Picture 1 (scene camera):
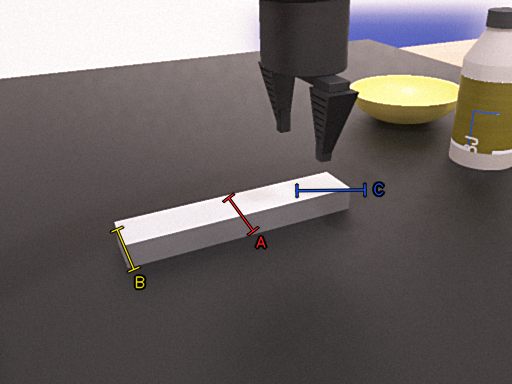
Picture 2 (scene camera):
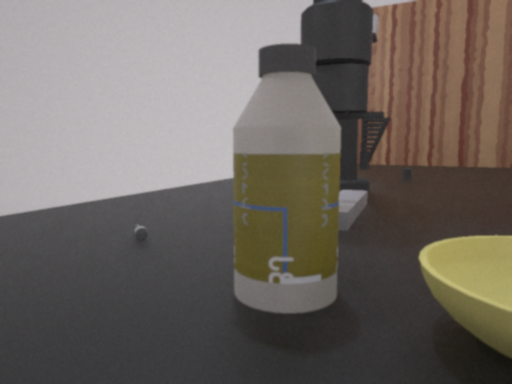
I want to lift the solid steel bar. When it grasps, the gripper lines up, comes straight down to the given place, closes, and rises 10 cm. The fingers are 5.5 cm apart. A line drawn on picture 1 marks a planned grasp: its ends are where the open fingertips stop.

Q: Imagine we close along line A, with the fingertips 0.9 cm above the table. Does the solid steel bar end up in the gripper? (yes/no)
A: yes
